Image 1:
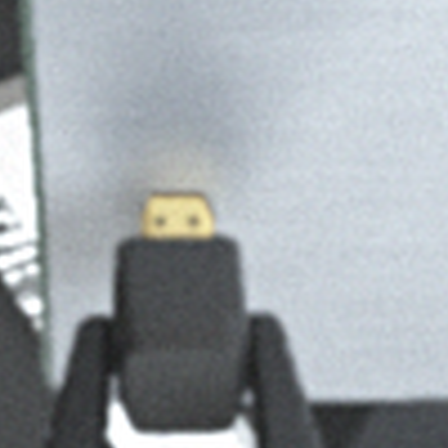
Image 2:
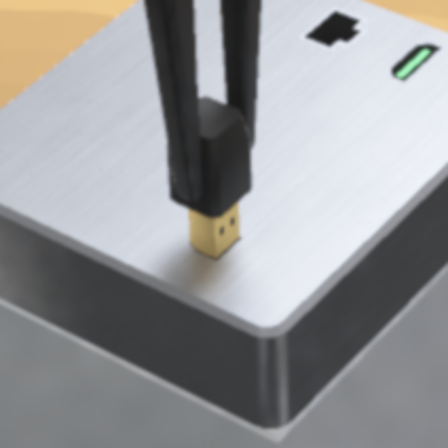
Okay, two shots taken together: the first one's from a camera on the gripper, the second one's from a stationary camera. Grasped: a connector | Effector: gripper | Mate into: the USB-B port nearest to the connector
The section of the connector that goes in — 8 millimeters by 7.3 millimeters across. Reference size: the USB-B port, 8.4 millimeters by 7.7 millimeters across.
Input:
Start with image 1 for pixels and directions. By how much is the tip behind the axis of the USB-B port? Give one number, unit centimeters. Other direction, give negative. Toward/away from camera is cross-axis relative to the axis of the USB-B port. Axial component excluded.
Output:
0.0
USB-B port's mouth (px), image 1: (178, 223)
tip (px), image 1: (176, 223)
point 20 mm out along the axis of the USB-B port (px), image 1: (180, 326)
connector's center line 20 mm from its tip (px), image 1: (179, 327)
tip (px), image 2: (213, 241)
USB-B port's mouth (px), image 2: (213, 241)
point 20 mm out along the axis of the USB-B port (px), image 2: (209, 162)
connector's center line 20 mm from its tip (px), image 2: (209, 161)
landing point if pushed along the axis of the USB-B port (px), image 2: (213, 242)
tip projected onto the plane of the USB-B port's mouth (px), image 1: (176, 223)
